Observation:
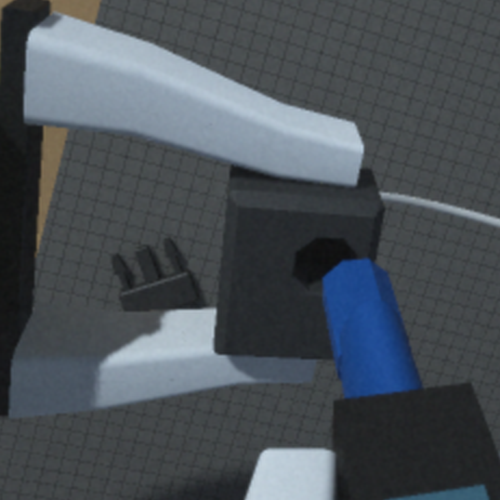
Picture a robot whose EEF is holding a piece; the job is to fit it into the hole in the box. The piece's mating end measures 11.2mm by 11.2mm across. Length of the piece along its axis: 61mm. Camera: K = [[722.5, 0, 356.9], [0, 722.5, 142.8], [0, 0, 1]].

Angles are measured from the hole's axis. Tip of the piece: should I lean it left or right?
Right.

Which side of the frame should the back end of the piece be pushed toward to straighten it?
Left

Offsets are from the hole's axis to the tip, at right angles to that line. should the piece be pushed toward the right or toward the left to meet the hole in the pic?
toward the left

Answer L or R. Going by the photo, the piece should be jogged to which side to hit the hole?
L

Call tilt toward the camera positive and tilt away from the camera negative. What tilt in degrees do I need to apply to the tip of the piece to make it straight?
-11.1°

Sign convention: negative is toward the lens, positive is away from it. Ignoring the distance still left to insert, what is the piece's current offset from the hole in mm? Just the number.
-9
